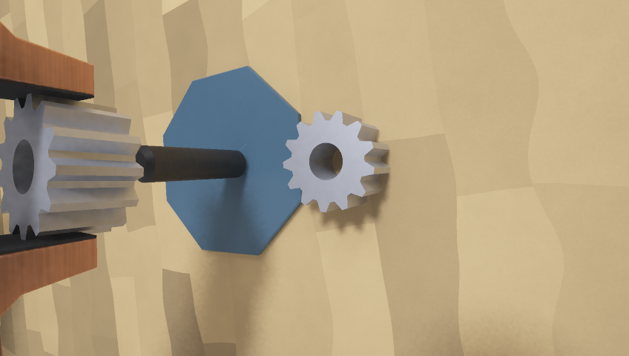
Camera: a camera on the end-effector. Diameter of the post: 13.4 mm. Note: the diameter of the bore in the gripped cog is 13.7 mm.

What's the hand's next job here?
Swing the gripped cog's rear end 3° toward the bottom of the picture and 2° to the near side, pivoting on its leading end. Move the gripped cog 0.2 cm toward the top of the picture and 0.8 cm to the far side. Then slide it straight on.
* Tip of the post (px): [137, 164]
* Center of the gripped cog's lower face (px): [107, 169]
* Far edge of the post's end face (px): [129, 164]
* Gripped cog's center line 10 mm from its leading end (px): [69, 168]
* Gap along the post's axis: 1.4 cm
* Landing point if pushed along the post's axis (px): [151, 168]
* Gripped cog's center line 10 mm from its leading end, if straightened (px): [69, 169]
